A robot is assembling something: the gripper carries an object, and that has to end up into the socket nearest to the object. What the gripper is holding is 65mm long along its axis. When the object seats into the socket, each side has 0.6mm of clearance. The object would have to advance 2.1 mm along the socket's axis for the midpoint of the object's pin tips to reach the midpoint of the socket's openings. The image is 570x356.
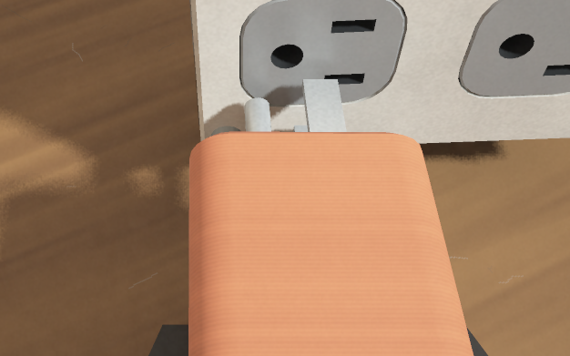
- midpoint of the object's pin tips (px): [287, 104]
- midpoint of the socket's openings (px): [319, 55]
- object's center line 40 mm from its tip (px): [307, 293]
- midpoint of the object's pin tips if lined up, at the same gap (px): [321, 63]
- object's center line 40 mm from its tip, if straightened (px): [308, 292]
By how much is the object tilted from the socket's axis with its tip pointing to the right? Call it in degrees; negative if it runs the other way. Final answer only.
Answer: 0
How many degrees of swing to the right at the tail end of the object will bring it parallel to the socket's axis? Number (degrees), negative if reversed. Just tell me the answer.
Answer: 0
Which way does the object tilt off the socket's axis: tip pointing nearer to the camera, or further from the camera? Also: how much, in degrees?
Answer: 0 deg
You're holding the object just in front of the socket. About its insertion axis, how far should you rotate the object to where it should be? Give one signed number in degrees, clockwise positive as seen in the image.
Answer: -3°
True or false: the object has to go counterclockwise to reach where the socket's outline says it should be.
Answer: True.
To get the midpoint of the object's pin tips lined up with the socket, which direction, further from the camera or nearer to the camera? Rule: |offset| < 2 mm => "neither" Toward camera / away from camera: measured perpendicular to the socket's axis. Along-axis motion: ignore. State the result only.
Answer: nearer
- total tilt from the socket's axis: 0 deg
